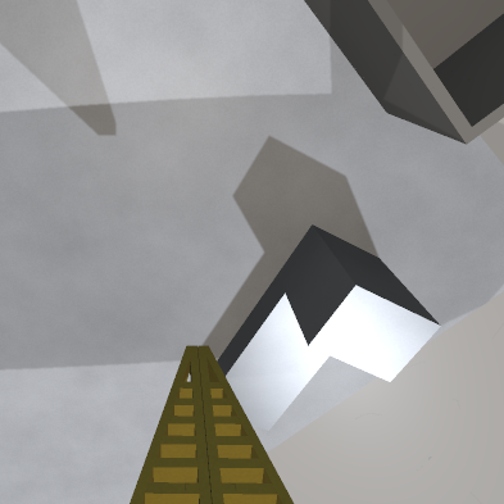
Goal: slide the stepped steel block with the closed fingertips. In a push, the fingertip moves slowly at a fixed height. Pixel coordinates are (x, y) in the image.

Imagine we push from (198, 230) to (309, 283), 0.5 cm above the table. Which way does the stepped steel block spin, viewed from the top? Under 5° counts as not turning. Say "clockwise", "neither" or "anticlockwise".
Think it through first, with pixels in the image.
In the image, it goes mostly right.
The center of mass is at (312, 324). Projected to the push's height, it's at (303, 307).
The push's line passes above the center of mass.
Pushing right, above the center of mass, turns it clockwise.
Answer: clockwise
